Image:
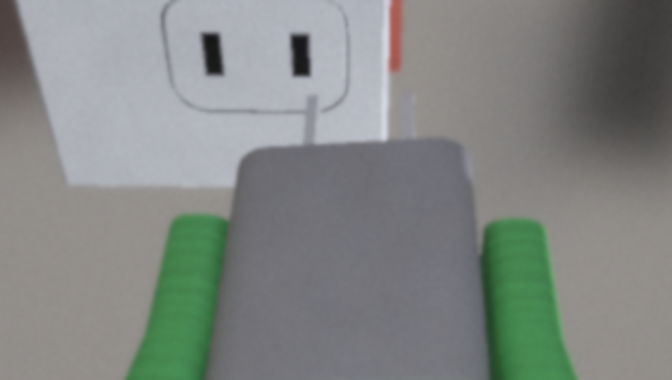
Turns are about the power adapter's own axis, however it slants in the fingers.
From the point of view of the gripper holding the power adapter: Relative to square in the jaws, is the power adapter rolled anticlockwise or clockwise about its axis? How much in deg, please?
5 deg anticlockwise
